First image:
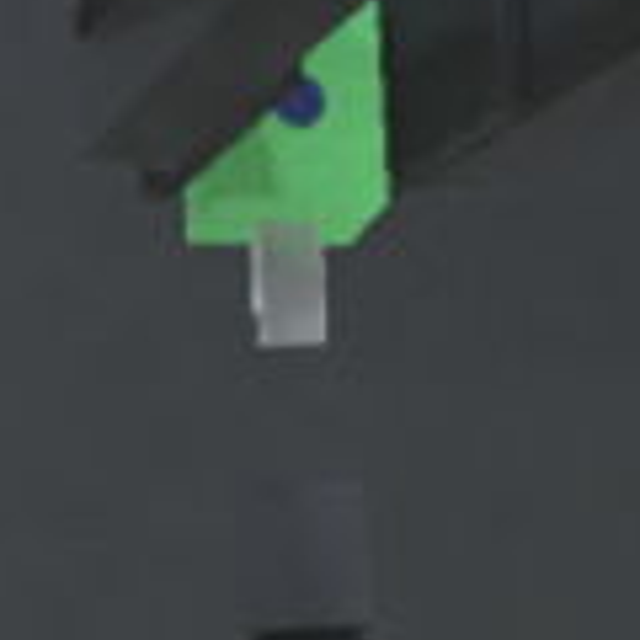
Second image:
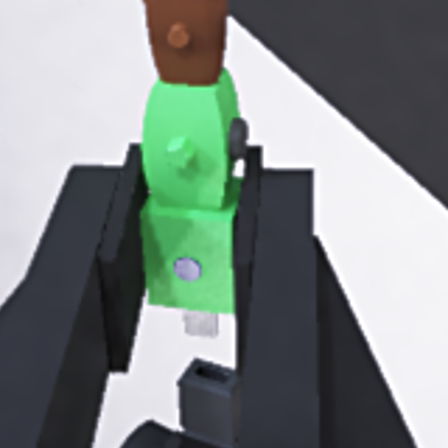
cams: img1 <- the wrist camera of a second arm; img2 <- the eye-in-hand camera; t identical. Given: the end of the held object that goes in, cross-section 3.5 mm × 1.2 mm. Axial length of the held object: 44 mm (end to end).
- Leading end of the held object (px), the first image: (291, 343)
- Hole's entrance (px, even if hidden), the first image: (298, 490)
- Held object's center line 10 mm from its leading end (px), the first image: (281, 152)
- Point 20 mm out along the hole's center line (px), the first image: (278, 113)
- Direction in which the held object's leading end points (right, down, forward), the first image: [0.06, 1.00, -0.08]
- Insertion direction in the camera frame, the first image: [0.06, 1.00, -0.08]
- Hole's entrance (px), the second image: (212, 374)
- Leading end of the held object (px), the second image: (201, 333)
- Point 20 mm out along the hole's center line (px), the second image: (206, 223)
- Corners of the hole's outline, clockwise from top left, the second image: (199, 364), (231, 374), (225, 383), (193, 373)
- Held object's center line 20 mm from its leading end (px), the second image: (194, 170)
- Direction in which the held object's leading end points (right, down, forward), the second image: [0.01, 0.86, 0.51]
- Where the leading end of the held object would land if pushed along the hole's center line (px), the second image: (204, 385)
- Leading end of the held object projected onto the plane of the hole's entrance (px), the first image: (298, 485)

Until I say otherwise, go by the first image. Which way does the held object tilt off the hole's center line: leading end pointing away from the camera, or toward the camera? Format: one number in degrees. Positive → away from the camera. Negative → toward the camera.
0

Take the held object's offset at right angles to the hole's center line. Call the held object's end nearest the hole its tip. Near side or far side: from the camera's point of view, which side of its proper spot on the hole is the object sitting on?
Near side

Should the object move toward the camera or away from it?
away

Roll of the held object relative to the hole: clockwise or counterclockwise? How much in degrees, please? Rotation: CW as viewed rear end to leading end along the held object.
Counterclockwise, 13 deg

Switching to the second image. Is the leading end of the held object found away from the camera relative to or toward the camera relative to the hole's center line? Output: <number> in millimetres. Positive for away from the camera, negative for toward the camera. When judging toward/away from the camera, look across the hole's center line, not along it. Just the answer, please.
-1.7

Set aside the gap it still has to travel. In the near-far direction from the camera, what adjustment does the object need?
Move it farther from the camera.

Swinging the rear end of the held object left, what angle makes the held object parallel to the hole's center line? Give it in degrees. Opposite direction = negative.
0
